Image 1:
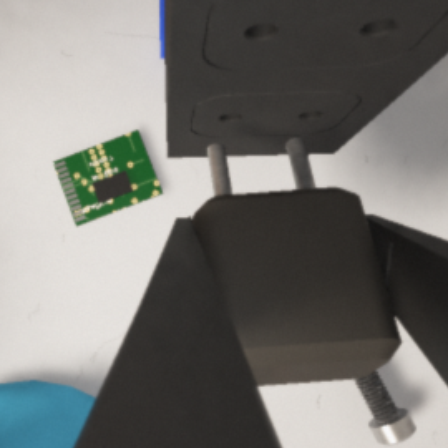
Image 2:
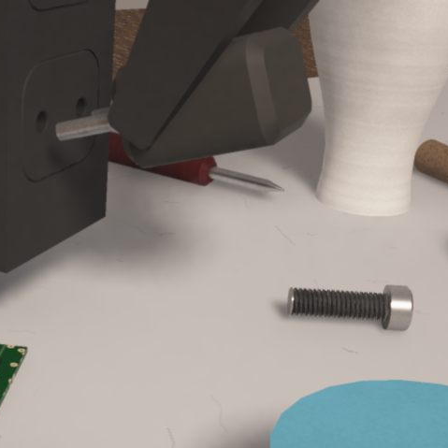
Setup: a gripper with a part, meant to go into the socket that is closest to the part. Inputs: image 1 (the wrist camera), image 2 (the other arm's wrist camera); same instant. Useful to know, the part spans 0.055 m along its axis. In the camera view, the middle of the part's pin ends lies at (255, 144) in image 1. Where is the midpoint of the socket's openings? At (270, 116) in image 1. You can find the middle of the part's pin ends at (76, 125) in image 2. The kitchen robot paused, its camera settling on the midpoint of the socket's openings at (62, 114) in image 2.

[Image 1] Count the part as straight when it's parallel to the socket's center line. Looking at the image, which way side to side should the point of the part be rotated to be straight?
Right

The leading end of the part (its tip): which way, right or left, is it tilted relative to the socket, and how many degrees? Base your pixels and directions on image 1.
Left, 7.5°

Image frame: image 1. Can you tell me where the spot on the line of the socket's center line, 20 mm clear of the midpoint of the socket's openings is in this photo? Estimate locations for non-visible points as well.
(274, 199)

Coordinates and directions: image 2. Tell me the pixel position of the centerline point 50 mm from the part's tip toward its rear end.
(267, 85)

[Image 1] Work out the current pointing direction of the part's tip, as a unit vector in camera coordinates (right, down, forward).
[-0.07, -0.89, 0.45]

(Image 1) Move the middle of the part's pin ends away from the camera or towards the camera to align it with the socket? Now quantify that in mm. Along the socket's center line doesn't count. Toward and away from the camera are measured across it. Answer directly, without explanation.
Towards, 0.3 mm

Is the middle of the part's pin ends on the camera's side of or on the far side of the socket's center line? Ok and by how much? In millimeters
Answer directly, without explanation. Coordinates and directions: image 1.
Far side, 0.3 mm

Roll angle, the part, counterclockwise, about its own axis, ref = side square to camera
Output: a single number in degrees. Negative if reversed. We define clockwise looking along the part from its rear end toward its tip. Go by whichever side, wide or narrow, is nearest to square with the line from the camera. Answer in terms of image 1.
-15.7

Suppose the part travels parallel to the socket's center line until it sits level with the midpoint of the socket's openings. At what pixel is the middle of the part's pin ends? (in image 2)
(54, 121)

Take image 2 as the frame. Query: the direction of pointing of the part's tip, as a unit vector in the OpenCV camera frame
[-0.89, 0.12, 0.44]

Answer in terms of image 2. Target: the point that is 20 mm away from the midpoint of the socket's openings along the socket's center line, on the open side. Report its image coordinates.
(132, 127)

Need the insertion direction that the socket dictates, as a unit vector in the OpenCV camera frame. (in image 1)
[-0.01, -0.99, 0.13]

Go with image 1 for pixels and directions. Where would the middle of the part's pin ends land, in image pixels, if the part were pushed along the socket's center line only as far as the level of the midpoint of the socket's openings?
(254, 118)

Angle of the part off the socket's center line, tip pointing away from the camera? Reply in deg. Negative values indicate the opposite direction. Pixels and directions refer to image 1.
18.2

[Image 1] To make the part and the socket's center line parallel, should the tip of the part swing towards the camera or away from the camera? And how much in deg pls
Towards, 18.2 degrees

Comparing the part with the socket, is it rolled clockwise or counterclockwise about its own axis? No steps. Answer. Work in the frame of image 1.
Clockwise

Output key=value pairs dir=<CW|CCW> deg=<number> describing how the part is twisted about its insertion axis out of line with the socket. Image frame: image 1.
dir=CW deg=1.8

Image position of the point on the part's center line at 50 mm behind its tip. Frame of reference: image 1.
(296, 349)

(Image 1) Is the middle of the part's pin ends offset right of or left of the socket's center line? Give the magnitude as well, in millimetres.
Left, 3.7 mm

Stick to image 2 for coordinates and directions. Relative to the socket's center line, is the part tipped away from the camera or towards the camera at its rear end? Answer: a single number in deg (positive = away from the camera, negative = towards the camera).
-1.7

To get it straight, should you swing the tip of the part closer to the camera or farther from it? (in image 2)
closer

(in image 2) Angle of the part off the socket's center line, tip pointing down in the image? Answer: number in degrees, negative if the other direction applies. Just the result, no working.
19.5
